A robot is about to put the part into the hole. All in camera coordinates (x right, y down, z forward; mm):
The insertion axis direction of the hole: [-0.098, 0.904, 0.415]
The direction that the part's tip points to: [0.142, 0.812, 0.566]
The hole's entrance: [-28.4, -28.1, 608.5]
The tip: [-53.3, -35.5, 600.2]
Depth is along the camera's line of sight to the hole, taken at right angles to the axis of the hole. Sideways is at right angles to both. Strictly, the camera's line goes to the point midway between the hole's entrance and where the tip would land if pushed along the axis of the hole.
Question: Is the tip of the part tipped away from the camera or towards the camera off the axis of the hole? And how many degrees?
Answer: 9.9 deg away

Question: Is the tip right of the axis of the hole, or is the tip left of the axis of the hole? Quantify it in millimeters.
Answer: 25.9 mm left

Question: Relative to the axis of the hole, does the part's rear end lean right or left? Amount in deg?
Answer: 14.0 deg left

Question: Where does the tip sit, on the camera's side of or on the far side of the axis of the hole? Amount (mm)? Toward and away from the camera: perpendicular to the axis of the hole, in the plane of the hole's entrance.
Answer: 3.6 mm to the camera's side
